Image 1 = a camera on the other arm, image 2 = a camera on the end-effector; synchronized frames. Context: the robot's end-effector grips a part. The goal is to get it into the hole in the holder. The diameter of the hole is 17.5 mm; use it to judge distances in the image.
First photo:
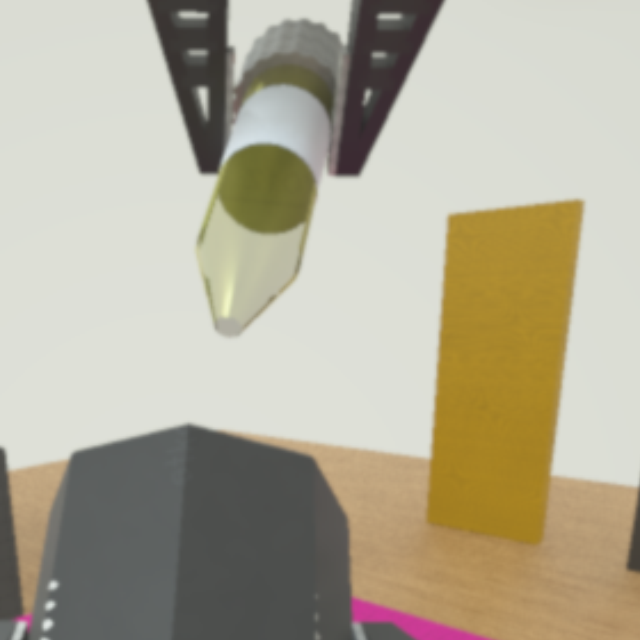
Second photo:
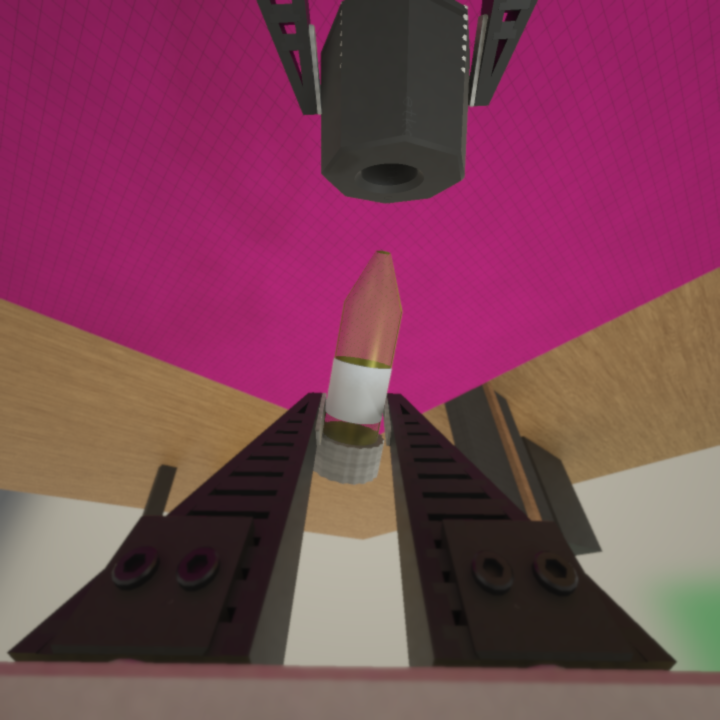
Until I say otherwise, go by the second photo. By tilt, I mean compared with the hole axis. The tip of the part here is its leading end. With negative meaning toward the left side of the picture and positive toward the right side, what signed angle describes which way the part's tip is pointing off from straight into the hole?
+10°
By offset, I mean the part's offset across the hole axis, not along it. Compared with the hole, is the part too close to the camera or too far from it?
Too close
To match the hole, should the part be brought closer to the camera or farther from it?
Farther
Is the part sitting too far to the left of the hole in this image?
Yes
